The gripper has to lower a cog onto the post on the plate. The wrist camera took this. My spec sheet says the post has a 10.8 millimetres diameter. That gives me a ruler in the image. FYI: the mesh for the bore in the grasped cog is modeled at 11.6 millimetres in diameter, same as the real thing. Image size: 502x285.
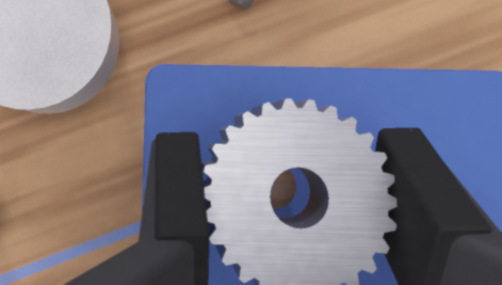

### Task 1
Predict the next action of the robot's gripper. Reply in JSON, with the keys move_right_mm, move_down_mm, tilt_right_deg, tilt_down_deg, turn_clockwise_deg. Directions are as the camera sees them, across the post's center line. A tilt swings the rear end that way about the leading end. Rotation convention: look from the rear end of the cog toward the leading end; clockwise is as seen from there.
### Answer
{"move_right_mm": 0.3, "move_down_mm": -0.1, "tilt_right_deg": 0, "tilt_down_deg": 0, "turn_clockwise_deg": 0}
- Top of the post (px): (274,185)
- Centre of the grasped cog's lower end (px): (283,190)
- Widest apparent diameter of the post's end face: 46 px
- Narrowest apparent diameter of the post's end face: 44 px
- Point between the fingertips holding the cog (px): (284,173)
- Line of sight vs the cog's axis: 13 degrees
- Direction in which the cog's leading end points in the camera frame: [0.00, 0.19, 0.98]
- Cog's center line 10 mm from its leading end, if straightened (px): (293,195)
